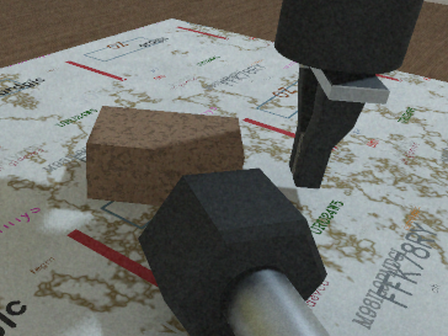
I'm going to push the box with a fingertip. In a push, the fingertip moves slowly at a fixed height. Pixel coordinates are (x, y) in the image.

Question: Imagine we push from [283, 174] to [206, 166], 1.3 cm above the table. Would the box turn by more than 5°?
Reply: No.
